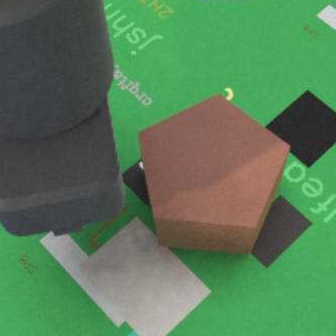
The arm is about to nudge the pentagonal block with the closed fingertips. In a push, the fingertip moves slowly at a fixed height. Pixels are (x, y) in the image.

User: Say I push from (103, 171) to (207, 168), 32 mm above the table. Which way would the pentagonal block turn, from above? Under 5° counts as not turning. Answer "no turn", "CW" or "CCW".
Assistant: no turn
